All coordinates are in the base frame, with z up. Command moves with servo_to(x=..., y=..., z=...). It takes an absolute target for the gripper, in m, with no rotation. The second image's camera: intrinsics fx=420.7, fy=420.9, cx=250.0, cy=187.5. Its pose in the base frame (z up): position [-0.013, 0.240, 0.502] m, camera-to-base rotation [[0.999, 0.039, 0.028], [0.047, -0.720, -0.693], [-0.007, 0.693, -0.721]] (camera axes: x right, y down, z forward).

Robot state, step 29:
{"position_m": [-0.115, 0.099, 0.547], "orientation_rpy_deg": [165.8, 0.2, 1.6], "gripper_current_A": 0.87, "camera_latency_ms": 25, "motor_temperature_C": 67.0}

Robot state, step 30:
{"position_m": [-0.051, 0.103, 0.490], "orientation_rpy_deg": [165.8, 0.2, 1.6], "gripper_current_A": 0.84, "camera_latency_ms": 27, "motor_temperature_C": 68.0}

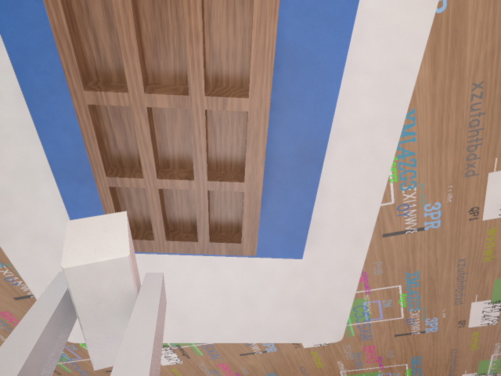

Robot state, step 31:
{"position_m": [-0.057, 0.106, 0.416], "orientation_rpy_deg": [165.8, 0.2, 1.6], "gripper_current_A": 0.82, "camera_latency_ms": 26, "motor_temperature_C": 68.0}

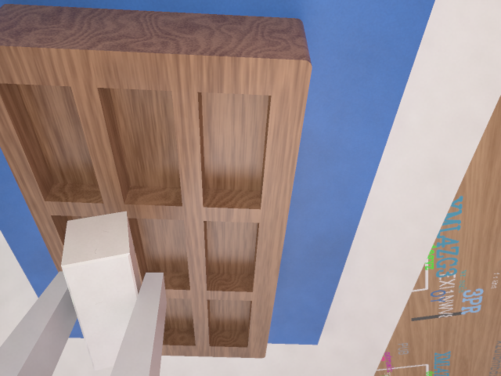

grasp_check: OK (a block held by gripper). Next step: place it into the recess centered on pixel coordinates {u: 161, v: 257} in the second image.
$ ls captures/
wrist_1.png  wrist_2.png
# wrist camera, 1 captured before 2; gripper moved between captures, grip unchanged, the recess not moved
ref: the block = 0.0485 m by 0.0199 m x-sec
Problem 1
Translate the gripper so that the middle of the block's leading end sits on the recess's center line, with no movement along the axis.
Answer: servo_to(x=-0.042, y=0.088, z=0.416)

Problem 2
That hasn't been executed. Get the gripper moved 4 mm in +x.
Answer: servo_to(x=-0.053, y=0.106, z=0.416)

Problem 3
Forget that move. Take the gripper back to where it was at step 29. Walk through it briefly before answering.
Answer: Now at [-0.057, 0.106, 0.416]
Move by [-0.058, -0.007, 0.131]
x: -0.057 - 0.058 = -0.115
y: 0.106 - 0.007 = 0.099
z: 0.416 + 0.131 = 0.547
Answer: servo_to(x=-0.115, y=0.099, z=0.547)
